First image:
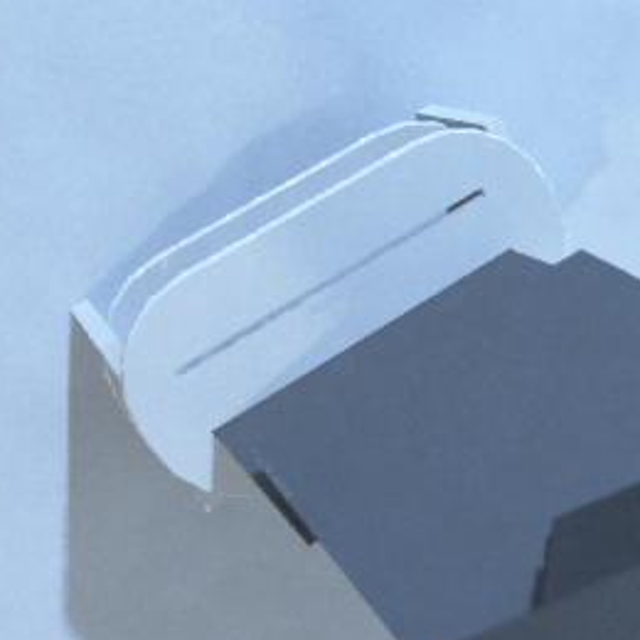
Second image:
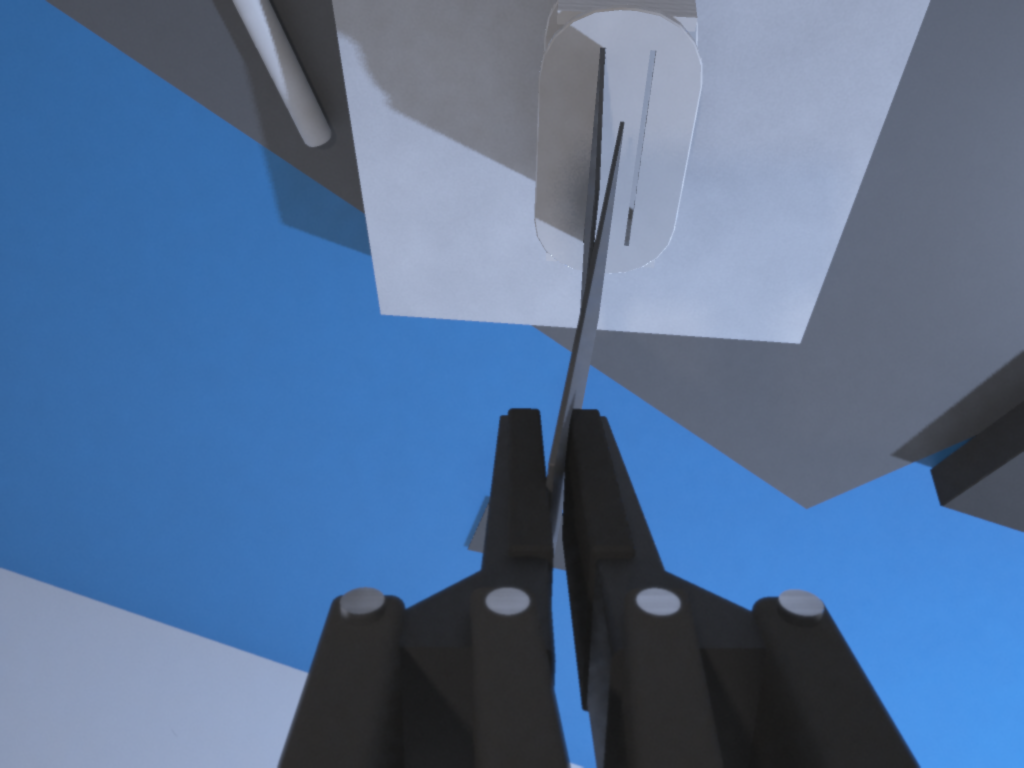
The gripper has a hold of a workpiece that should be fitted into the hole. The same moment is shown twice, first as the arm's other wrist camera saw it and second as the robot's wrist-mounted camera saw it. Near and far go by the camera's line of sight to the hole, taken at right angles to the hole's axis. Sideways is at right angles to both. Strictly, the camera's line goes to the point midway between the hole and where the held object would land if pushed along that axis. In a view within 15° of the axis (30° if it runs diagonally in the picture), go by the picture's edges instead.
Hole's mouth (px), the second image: [638, 157]
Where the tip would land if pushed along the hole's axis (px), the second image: [610, 160]
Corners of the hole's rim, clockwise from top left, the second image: [649, 54], [655, 54], [629, 243], [624, 242]
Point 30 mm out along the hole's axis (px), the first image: [398, 315]
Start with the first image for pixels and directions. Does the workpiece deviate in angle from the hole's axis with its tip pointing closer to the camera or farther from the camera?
Closer
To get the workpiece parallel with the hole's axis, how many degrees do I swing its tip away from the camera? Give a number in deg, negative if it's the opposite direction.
5
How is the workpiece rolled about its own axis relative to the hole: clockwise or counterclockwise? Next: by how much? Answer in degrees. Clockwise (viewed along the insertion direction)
1° clockwise
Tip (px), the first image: [421, 347]
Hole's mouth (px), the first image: [334, 279]
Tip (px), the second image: [608, 229]
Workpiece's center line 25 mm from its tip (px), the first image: [497, 406]
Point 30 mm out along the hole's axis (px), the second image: [639, 236]
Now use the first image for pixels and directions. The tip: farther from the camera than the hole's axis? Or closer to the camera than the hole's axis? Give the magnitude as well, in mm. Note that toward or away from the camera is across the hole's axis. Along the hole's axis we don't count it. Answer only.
7 mm farther
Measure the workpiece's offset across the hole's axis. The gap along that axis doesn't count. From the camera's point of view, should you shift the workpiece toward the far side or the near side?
The near side
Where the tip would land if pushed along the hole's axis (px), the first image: [363, 312]
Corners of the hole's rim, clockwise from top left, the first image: [178, 367], [476, 190], [479, 198], [183, 374]
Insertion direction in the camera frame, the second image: [0.08, -0.75, 0.66]
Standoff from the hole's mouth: 27 mm
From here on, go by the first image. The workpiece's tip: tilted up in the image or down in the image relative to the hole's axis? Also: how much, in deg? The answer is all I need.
3° up
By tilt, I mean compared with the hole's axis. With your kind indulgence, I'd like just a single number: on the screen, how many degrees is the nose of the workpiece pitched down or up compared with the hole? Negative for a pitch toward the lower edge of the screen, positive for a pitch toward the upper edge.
+3°
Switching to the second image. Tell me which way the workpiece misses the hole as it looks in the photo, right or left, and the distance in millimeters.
Left, 7 millimeters
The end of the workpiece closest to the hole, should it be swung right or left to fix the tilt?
It should be swung left.
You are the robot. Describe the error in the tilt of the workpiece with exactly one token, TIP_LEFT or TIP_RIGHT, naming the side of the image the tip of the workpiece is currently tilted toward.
TIP_RIGHT
